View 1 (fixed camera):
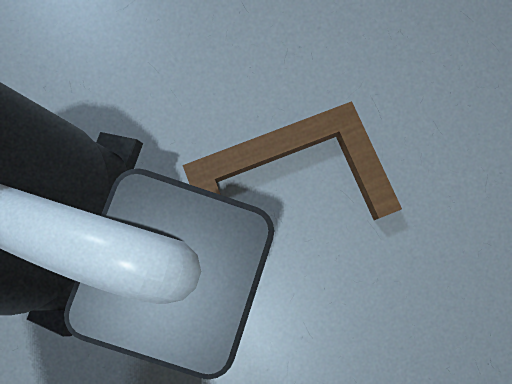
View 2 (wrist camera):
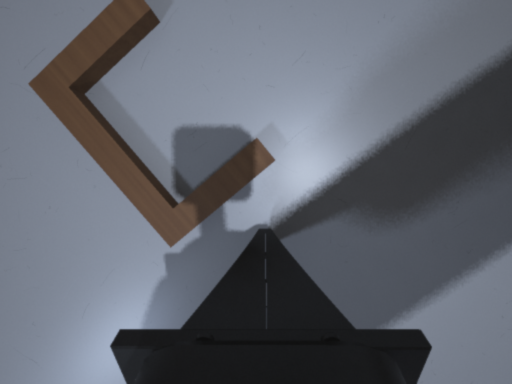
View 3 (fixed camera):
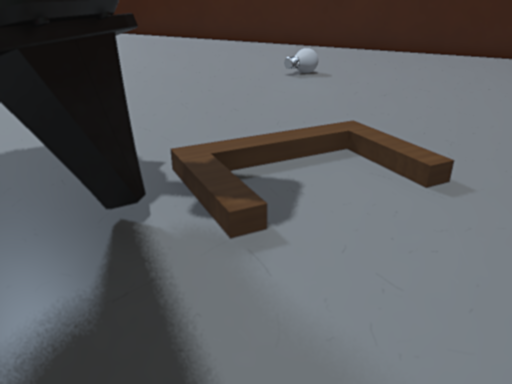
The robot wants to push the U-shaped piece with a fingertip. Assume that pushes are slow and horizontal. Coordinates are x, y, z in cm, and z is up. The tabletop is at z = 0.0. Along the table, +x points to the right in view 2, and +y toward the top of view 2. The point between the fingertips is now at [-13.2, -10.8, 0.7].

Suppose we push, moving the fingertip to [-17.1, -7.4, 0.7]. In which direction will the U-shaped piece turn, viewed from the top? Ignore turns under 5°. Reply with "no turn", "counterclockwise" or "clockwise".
no turn

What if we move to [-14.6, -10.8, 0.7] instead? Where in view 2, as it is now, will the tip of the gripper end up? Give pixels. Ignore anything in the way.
[239, 238]

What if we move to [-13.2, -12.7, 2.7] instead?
[265, 292]
